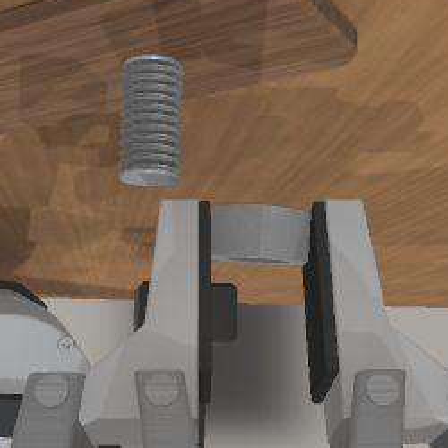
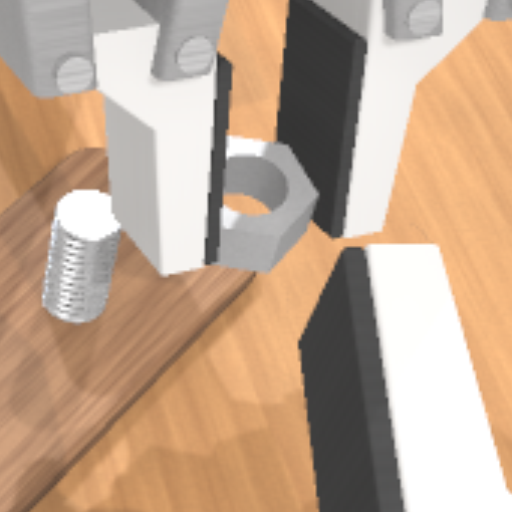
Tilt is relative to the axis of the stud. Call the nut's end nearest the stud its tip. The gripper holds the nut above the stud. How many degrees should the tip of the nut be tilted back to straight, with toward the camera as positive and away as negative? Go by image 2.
+5°

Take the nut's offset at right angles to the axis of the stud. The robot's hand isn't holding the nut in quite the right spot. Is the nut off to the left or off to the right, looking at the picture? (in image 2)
It's off to the right.

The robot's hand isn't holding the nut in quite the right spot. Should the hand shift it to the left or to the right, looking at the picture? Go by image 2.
It should shift it to the left.
